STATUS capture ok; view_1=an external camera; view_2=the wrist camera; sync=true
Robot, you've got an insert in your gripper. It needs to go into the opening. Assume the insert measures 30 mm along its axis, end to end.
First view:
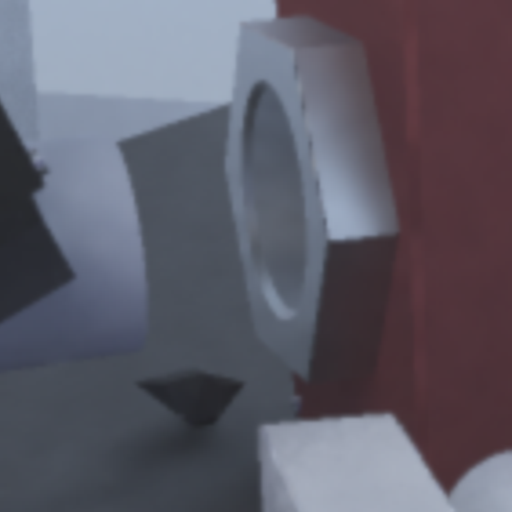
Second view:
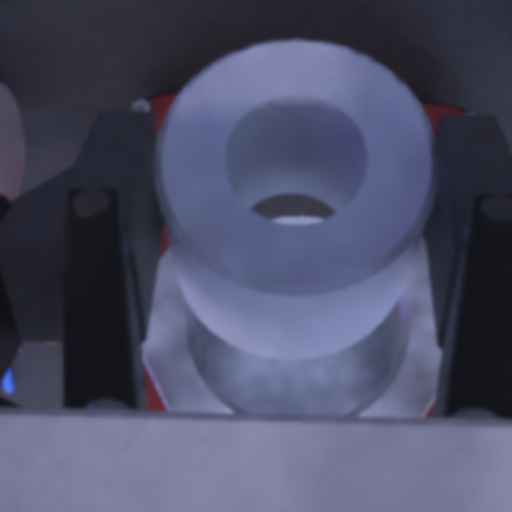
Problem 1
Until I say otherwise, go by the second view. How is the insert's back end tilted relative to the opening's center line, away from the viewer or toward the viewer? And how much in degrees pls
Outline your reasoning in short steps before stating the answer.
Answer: Leading end at [291, 246]
30 mm back along its center line: [296, 159]
If it were straight, that would be at [292, 167]
The difference has a component of 7.8 px away from the viewer
At about 6.81 px/mm, that's 7.8 / 6.81 = 1.1 mm
Its back end leans asin(1.1 / 30) = 2° that way, so its leading end points toward the viewer
Final answer: Away, 2°
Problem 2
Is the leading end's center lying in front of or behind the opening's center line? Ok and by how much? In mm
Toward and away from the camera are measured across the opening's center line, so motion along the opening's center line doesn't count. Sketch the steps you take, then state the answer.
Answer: The second view: leading end at [291, 246], opening at [297, 321]
The first view: leading end at [121, 242], opening at [272, 200]
Let g be the gap along the axis, d the offset away from the second view's camera, and s the offset to the right in the second view
s ≈ -1.5 mm
In the second view it looks 12.1 mm out along the axis: 0.29 g + 0.96 d + 0.01 s = 12.1
In the first view it looks 27.2 mm out along the axis: 0.97 g + 0.05 d + 0.25 s = 27.2
Solving: g = 28.2 mm, d = 4.1 mm
Final answer: Behind, 4.1 mm
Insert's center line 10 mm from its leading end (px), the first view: [65, 250]
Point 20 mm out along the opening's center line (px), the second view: [299, 287]
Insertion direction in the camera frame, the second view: [0.03, 0.25, 0.97]
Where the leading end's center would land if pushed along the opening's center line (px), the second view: [290, 299]
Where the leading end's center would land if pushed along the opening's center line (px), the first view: [276, 225]
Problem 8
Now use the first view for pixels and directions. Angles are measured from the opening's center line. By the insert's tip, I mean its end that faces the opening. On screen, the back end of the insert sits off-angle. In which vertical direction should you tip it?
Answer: Up
